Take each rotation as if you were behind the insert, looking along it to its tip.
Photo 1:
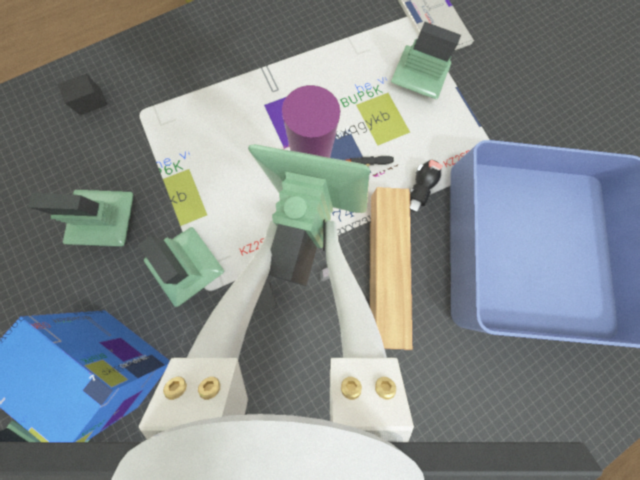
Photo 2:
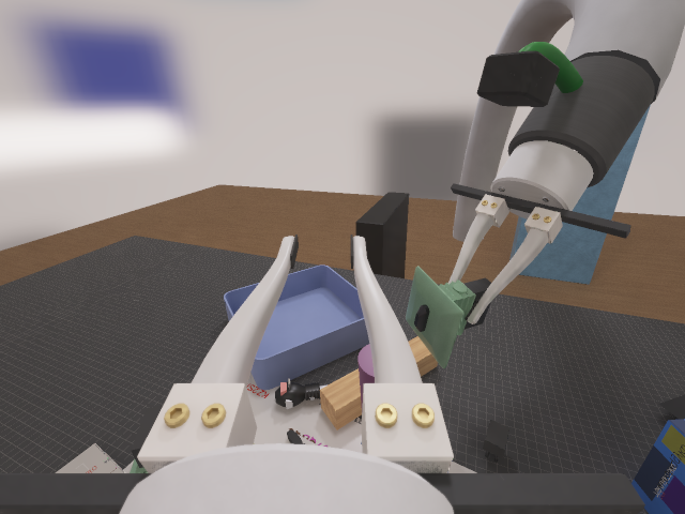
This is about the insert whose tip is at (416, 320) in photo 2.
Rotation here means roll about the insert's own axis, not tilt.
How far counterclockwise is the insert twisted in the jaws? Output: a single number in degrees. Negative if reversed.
7
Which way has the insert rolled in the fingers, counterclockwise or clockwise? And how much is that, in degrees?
counterclockwise, 7°
